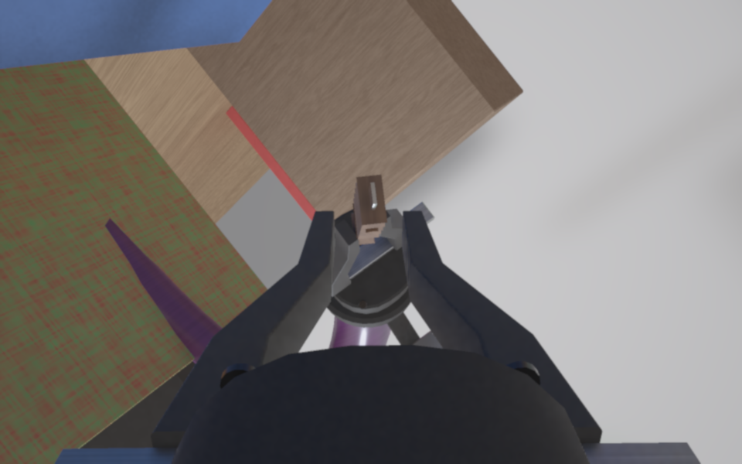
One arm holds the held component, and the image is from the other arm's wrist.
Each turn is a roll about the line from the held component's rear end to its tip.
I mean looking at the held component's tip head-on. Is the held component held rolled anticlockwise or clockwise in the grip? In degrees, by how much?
clockwise, 29°
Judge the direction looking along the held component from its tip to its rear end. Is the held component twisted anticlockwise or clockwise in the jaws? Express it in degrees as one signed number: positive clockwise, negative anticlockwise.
29
